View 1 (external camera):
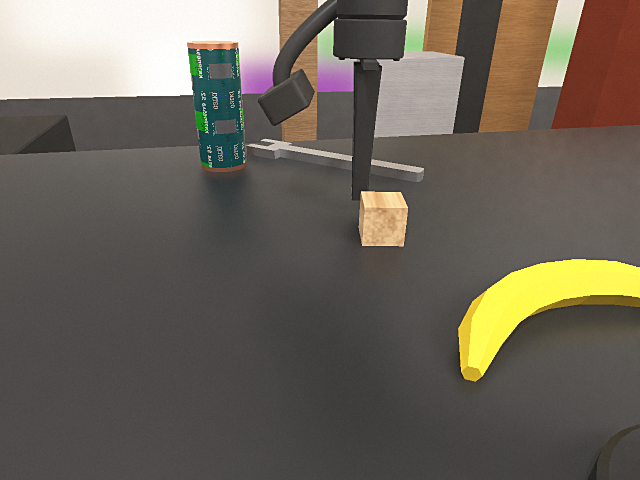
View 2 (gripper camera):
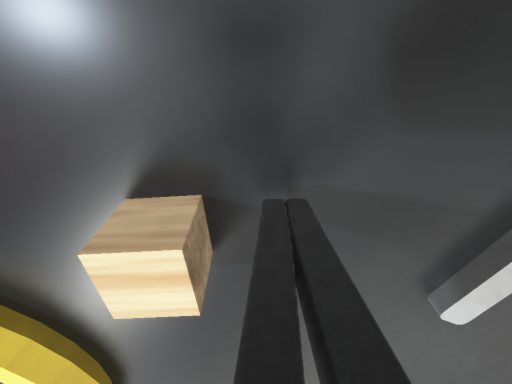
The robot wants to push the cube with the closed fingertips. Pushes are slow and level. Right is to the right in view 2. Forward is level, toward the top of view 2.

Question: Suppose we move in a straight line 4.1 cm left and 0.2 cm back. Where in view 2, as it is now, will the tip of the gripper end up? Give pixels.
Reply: (175, 220)

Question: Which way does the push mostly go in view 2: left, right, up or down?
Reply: left

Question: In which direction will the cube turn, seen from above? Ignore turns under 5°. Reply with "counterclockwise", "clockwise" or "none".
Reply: counterclockwise

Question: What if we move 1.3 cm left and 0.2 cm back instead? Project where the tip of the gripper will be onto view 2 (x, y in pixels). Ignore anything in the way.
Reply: (249, 219)
